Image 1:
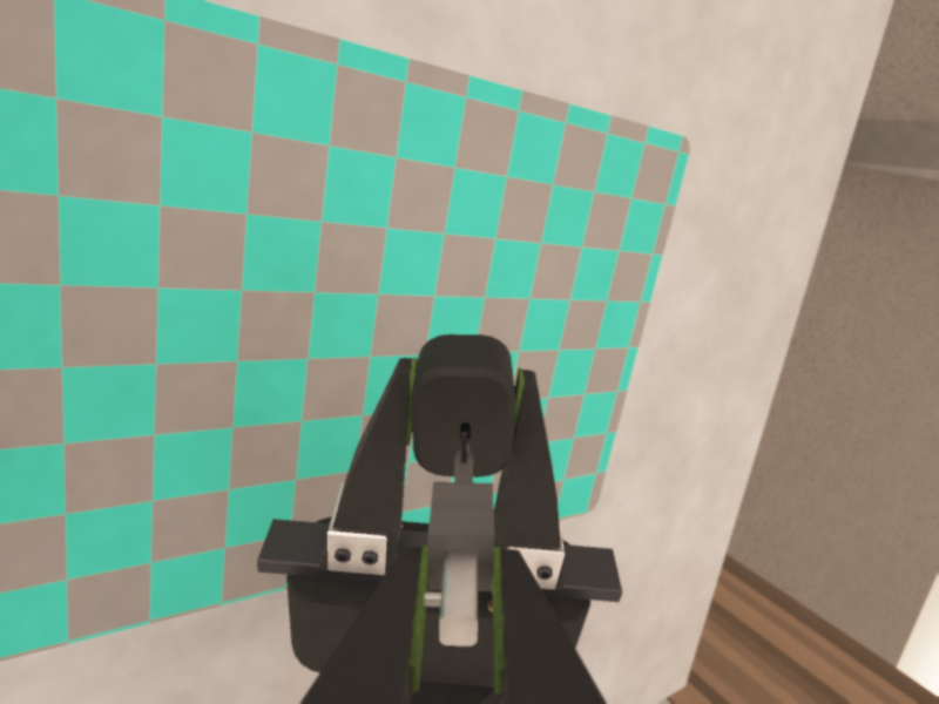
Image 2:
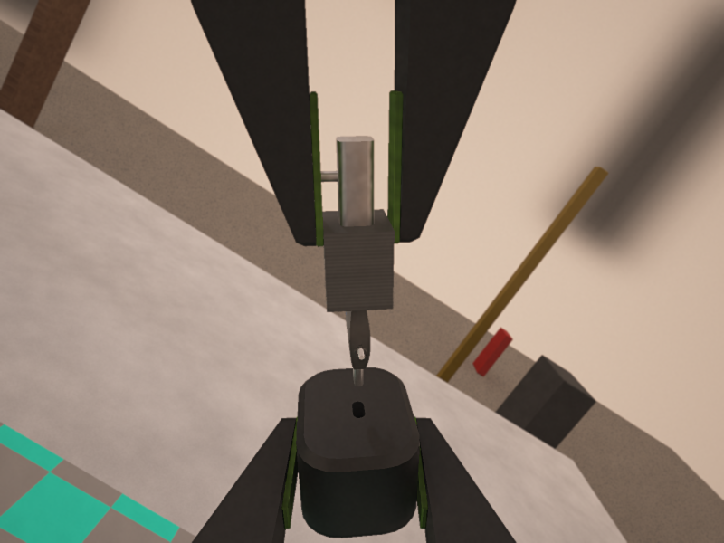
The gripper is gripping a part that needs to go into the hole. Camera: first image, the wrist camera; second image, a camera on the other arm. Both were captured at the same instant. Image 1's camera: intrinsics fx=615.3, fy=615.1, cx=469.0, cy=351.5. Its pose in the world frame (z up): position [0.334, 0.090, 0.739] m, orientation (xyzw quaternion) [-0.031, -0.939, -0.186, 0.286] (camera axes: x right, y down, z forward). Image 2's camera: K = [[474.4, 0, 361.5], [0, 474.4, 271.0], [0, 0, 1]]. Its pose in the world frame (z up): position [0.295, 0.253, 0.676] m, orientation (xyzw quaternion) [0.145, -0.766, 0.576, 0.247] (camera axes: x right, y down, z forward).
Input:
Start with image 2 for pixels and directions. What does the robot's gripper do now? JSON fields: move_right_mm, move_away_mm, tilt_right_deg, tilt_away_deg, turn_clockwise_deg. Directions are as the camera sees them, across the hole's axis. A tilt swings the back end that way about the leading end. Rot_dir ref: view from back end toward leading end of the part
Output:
{"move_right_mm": 0.0, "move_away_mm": 0.0, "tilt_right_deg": 0, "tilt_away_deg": 0, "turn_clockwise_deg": 0}
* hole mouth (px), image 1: (465, 431)
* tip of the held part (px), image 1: (464, 450)
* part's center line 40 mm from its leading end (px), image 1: (460, 586)
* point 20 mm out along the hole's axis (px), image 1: (463, 484)
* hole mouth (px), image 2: (358, 409)
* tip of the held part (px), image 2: (358, 380)
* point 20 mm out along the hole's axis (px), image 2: (357, 328)
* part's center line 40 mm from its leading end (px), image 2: (355, 192)
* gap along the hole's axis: 7.7 mm
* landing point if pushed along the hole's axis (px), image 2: (358, 409)
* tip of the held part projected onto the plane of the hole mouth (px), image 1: (465, 431)

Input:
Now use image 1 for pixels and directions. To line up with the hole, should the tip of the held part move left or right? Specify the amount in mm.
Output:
0.0 mm
